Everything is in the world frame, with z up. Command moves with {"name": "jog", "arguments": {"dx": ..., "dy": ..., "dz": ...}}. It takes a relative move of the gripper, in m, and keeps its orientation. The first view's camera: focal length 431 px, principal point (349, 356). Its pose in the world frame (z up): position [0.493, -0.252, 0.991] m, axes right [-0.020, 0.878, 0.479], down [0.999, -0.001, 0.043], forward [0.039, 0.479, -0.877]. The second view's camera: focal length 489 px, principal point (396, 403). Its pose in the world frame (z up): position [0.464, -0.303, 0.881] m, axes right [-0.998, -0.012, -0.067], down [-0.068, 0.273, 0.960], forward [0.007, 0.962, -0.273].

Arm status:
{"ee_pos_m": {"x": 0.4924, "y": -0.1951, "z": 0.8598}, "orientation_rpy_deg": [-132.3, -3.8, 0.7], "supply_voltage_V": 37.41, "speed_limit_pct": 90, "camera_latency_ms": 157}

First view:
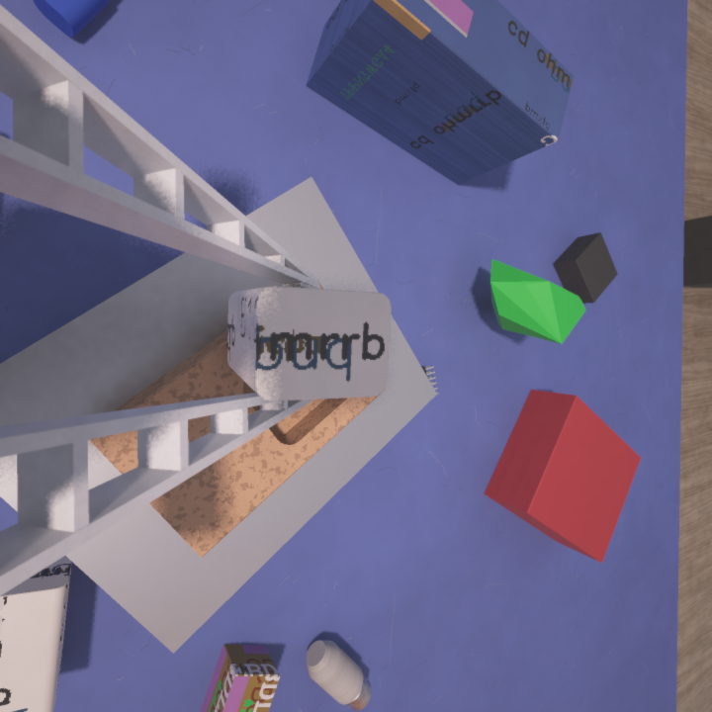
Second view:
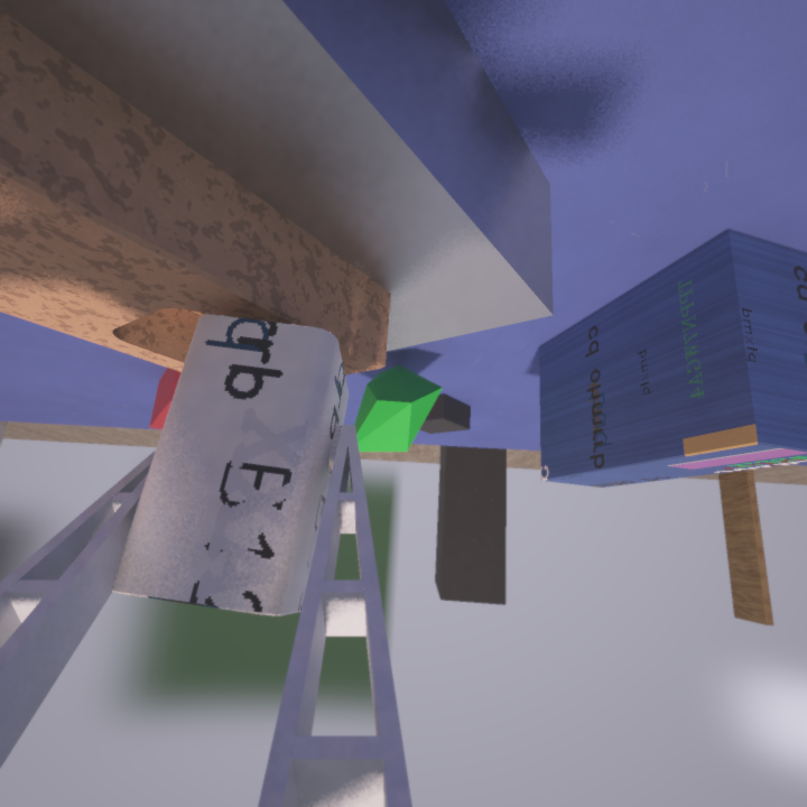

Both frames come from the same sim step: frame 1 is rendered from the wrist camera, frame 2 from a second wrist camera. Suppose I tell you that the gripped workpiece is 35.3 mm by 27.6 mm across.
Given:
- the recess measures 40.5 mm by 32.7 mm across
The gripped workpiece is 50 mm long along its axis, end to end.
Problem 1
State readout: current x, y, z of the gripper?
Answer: {"x": 0.4924, "y": -0.1951, "z": 0.8598}
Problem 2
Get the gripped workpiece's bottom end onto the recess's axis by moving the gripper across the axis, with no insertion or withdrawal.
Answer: {"name": "jog", "arguments": {"dx": 0.0198, "dy": 0.0122, "dz": 0.0000}}
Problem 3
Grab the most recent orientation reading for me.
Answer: [-132.3, -3.8, 0.7]
